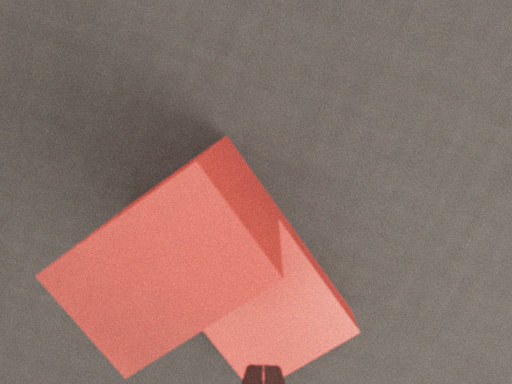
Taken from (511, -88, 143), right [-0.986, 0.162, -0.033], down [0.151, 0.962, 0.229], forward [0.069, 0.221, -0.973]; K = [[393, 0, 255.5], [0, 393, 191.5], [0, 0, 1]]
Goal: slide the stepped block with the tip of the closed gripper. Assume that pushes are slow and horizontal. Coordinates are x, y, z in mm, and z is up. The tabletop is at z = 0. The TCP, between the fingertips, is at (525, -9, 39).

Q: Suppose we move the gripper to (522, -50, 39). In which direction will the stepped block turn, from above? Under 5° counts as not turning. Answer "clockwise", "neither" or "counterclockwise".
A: counterclockwise
